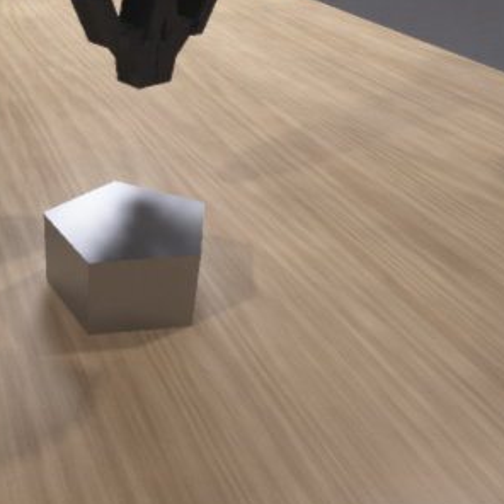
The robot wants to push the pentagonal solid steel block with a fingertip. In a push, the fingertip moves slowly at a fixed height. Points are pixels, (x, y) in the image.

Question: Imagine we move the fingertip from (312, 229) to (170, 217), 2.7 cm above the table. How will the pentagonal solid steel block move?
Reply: It slides, and turns counterclockwise by about 20° (seen from above).

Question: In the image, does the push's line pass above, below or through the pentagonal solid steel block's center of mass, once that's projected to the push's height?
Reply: Above it

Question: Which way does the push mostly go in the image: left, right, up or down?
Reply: left
